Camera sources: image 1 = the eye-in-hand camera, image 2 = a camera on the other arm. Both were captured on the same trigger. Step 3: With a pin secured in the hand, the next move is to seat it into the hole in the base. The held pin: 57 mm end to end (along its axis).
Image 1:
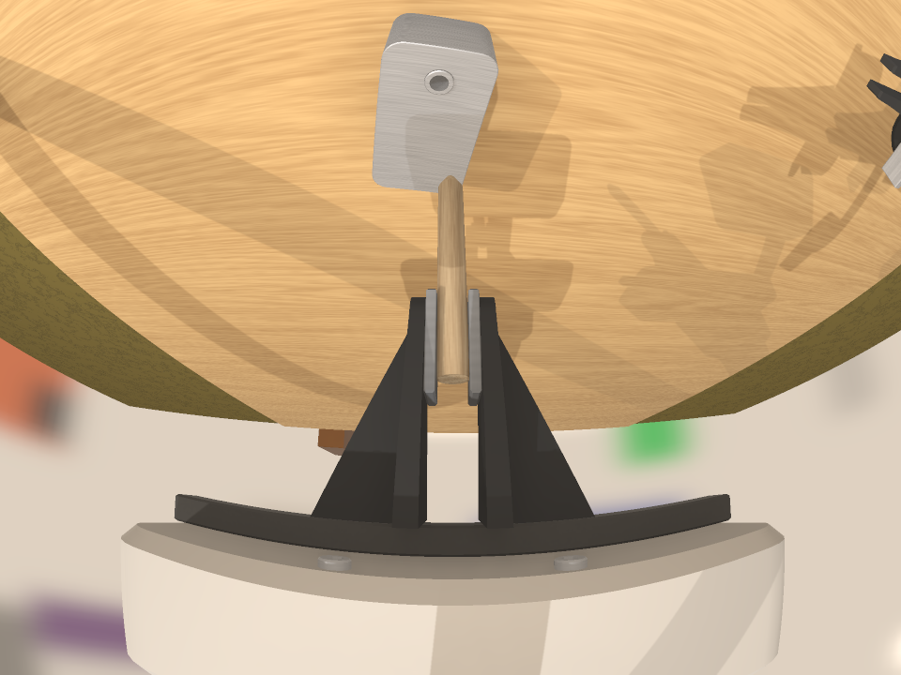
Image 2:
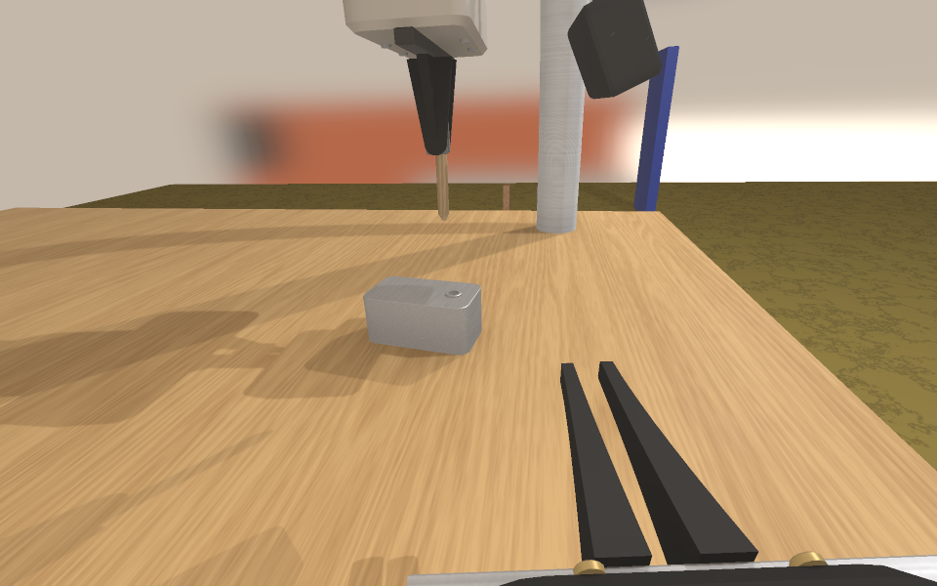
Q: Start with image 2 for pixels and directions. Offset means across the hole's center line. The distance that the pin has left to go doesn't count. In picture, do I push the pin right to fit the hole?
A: Yes
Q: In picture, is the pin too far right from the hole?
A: No
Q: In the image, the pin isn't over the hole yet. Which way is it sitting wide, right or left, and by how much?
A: Left, 3.6 mm
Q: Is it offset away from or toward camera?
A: Toward
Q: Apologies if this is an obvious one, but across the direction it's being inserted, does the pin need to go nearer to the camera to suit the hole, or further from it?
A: further
